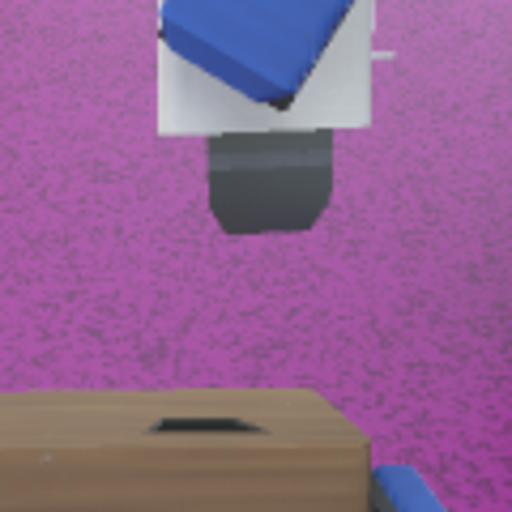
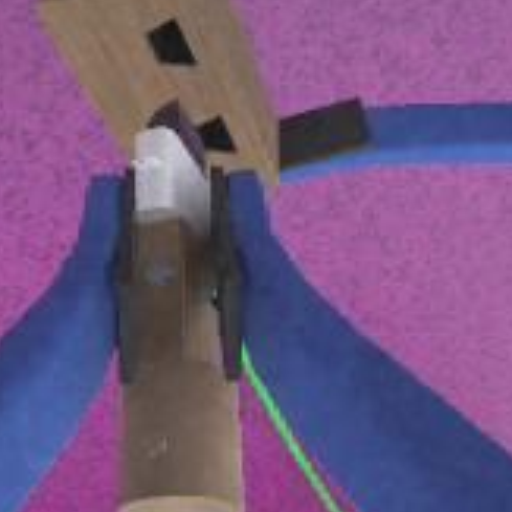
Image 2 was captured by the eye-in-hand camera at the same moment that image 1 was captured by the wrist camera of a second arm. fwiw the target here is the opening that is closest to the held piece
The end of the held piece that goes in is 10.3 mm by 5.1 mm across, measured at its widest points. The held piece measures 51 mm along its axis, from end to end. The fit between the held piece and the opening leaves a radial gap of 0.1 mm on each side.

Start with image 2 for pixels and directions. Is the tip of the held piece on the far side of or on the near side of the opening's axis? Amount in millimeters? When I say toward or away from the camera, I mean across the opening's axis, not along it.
near side, 5.4 mm
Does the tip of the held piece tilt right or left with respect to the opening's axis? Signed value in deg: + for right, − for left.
-4
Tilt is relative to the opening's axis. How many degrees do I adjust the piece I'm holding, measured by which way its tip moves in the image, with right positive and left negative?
4°
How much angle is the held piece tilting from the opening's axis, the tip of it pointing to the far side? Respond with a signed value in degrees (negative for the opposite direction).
0
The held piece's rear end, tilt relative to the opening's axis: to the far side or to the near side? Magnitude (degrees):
0°
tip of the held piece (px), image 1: [262, 230]
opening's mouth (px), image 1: [202, 425]
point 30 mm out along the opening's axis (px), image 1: [206, 86]
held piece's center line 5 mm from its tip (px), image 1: [263, 171]
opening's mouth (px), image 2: [169, 46]
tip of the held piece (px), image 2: [174, 116]
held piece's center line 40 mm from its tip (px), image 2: [179, 404]
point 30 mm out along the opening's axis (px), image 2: [155, 211]
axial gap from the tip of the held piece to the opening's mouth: 17.8 mm
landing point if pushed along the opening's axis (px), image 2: [180, 22]
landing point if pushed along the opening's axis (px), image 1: [258, 433]
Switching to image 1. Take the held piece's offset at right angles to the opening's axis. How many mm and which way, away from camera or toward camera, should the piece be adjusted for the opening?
2.6 mm away from the camera.
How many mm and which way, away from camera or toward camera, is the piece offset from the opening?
2.6 mm toward the camera.
